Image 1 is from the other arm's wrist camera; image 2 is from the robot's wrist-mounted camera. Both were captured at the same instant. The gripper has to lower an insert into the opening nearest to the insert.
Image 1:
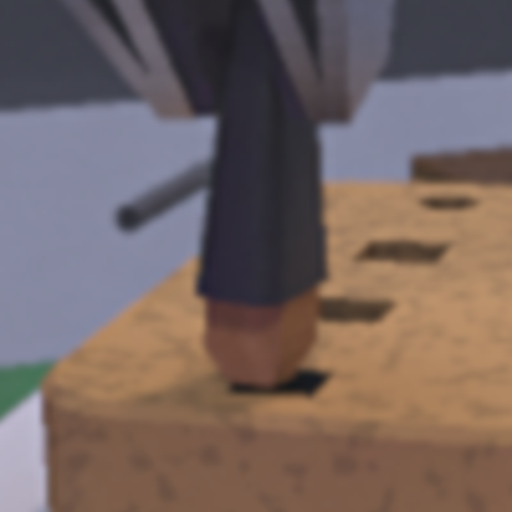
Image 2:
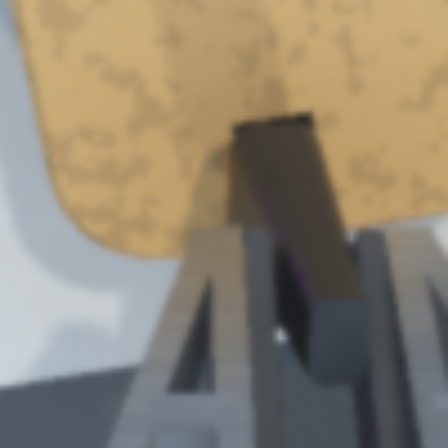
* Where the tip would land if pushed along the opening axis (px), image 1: (260,381)
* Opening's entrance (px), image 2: (277,155)
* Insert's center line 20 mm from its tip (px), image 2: (295,243)

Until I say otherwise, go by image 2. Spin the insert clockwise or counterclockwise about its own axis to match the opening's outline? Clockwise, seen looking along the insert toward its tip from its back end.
Counterclockwise

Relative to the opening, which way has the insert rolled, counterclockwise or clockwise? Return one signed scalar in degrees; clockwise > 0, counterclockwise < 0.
+9
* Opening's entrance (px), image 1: (280,381)
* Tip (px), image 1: (260,378)
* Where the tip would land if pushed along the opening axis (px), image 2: (259,162)

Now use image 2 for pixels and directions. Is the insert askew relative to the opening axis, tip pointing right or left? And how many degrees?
3° left
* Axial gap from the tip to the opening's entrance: 0 mm
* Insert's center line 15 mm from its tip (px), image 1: (265,211)
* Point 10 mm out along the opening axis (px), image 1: (277,271)

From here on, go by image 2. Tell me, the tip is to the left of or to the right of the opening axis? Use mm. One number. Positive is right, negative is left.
-2

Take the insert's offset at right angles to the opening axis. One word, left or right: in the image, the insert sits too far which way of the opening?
left
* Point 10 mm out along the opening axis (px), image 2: (289,195)
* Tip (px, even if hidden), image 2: (260,163)

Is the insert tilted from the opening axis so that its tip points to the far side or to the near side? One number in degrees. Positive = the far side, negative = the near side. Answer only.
+1
